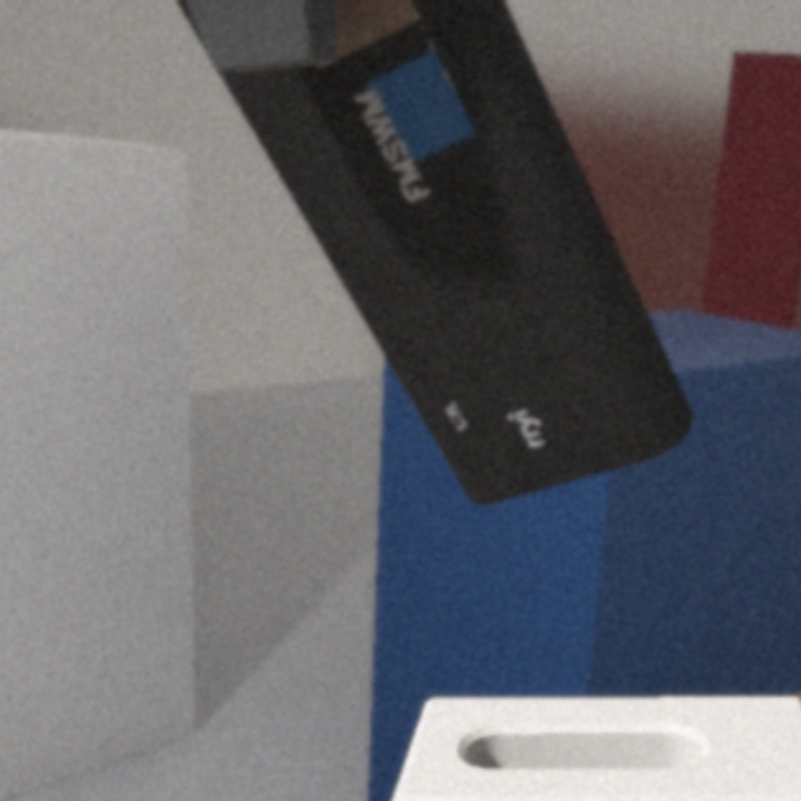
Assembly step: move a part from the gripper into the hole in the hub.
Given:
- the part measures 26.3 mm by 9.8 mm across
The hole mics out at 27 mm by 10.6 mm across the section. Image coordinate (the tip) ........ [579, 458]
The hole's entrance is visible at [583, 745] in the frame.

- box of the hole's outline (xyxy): [464, 726, 702, 766]
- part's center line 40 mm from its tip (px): [387, 90]
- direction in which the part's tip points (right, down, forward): [0.41, 0.76, 0.50]
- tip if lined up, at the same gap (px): [581, 458]
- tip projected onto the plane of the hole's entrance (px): [581, 745]

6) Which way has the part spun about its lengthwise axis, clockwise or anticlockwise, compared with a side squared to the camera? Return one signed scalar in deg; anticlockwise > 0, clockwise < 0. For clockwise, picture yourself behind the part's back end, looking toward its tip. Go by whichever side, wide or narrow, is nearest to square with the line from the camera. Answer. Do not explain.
-27

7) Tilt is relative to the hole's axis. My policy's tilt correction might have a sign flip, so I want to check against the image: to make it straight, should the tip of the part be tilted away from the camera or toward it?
The tip should be tilted toward the camera.

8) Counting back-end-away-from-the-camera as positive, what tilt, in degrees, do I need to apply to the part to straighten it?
14 degrees

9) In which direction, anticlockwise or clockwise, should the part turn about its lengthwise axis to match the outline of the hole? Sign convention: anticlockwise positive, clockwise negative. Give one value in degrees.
18

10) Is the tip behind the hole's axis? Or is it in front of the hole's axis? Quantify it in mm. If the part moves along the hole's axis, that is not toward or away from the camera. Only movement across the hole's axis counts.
0.0 mm
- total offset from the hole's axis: 0.2 mm
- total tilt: 28°
